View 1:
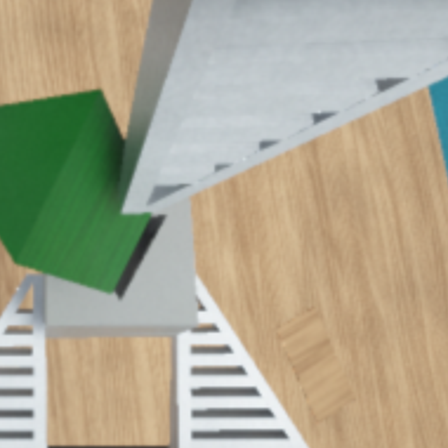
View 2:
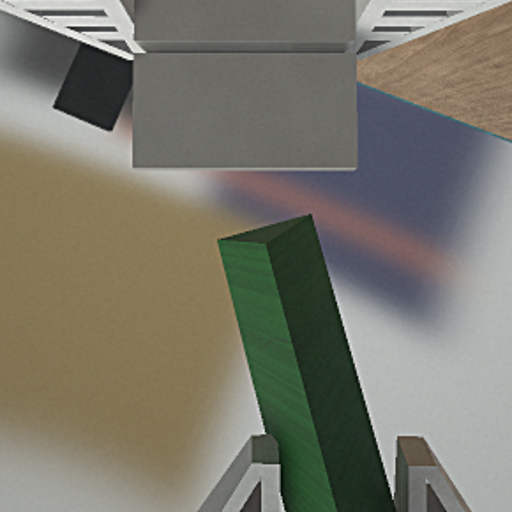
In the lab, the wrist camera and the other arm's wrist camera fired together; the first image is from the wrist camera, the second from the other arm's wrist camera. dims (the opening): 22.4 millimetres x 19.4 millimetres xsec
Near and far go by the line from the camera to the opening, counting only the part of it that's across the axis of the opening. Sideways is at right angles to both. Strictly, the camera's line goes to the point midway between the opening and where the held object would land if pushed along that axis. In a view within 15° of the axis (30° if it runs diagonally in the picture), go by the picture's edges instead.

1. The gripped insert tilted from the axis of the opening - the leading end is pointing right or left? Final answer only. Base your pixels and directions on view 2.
left
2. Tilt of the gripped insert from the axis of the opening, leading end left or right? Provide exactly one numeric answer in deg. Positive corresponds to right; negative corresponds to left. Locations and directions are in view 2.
-15
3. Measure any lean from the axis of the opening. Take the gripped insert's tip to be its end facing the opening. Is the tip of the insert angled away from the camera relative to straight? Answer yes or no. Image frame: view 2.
yes
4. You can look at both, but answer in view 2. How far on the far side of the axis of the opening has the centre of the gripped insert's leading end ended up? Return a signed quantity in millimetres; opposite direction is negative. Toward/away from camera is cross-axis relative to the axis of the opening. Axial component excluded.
-2.4
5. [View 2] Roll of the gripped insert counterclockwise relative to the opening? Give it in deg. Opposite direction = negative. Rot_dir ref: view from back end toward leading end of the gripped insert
1
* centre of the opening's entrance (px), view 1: [118, 243]
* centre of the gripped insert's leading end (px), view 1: [108, 239]
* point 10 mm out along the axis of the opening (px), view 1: [123, 231]
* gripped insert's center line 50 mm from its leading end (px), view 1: [38, 179]
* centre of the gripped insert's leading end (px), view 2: [264, 231]
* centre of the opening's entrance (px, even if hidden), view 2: [245, 156]
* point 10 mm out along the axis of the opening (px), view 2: [245, 210]
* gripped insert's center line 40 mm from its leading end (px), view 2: [328, 470]
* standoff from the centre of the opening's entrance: 13.2 mm
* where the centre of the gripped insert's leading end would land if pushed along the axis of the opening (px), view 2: [264, 158]
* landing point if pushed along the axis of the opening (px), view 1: [102, 254]
